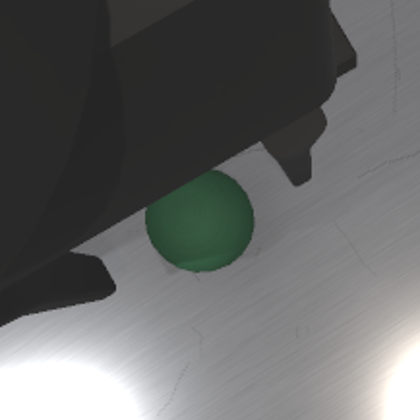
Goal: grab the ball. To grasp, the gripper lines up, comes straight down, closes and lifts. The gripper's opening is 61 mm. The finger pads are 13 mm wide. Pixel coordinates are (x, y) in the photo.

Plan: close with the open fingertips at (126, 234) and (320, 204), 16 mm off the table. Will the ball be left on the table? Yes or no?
No
